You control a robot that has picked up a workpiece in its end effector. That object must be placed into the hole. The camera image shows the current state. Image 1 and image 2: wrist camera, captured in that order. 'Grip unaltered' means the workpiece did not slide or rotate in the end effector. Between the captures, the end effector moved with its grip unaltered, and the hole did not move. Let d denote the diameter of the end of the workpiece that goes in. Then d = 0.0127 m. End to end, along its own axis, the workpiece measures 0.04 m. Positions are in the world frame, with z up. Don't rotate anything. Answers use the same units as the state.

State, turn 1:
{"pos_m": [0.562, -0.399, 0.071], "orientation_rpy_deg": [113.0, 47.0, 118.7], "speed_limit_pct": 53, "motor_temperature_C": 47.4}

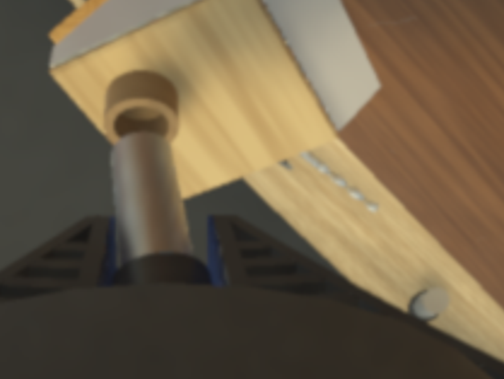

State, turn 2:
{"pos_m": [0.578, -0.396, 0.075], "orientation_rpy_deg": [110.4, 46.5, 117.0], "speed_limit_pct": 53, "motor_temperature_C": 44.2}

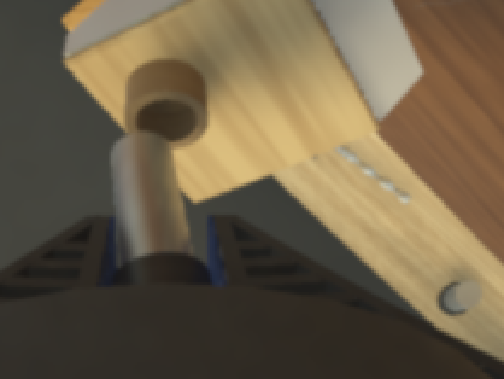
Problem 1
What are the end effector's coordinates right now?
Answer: [0.578, -0.396, 0.075]
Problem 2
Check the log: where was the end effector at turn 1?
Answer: [0.562, -0.399, 0.071]
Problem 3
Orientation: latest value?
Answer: [110.4, 46.5, 117.0]
